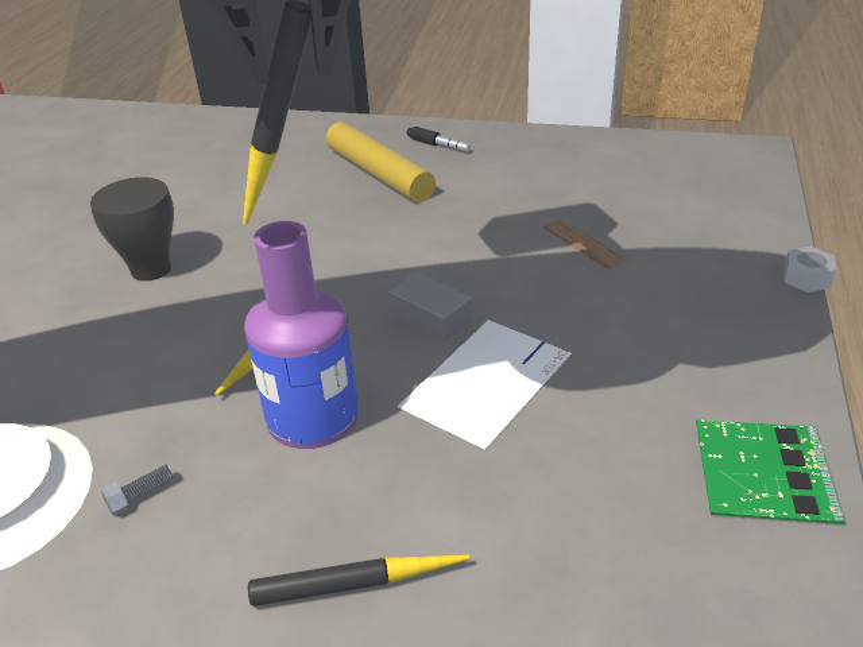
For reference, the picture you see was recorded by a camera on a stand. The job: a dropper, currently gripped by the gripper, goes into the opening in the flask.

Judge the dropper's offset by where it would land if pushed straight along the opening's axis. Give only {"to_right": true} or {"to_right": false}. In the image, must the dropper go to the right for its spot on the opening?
{"to_right": true}

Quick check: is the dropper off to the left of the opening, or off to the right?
It's off to the left.

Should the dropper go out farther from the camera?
Yes

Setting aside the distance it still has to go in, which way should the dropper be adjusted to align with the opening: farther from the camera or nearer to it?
Farther

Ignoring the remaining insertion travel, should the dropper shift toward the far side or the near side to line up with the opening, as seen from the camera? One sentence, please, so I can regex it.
It should shift toward the far side.

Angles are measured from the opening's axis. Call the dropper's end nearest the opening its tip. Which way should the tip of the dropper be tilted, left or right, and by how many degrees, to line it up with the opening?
Right, 22 degrees
